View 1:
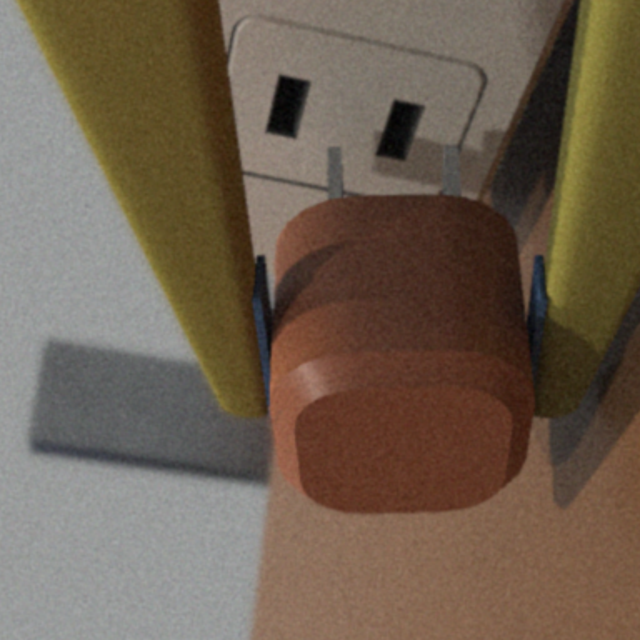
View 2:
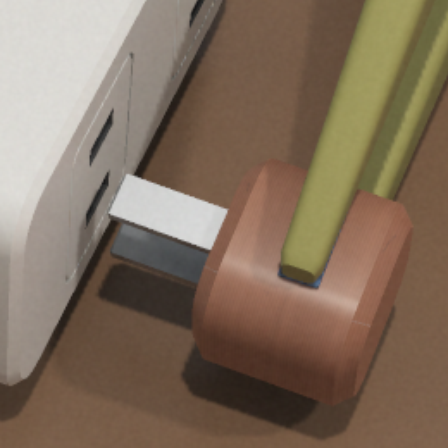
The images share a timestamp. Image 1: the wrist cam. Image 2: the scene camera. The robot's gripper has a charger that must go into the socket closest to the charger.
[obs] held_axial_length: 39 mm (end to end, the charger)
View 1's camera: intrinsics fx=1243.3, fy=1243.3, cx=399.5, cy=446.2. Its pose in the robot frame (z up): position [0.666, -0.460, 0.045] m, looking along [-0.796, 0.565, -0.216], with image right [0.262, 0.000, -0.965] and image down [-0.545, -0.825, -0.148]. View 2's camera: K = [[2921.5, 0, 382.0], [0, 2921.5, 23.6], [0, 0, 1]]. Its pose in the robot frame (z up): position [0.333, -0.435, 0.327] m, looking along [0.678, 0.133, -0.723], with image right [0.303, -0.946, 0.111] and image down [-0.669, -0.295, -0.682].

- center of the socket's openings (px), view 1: (344, 119)
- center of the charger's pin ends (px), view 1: (392, 164)
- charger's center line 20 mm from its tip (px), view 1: (397, 303)
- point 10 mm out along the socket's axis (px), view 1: (341, 183)
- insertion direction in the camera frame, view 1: [0.00, -0.83, 0.56]
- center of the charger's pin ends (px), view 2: (116, 214)
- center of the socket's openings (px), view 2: (99, 168)
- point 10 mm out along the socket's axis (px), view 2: (169, 190)
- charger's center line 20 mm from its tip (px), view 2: (254, 264)
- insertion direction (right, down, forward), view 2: [-0.95, -0.29, 0.13]
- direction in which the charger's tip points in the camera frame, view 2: [-0.94, -0.33, 0.12]
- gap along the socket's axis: 3 mm
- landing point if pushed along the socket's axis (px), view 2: (92, 207)
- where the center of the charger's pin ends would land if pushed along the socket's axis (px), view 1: (392, 143)
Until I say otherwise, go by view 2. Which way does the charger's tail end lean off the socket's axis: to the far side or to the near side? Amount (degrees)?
1° to the far side
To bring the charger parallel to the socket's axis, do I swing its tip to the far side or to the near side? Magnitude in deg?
1° to the far side
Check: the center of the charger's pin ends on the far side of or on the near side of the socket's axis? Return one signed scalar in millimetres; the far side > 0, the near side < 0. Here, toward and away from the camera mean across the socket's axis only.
4
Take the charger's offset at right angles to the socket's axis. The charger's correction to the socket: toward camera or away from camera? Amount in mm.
Toward camera, 4 mm.
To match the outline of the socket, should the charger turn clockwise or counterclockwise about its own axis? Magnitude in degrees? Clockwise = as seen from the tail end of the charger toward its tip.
15° clockwise
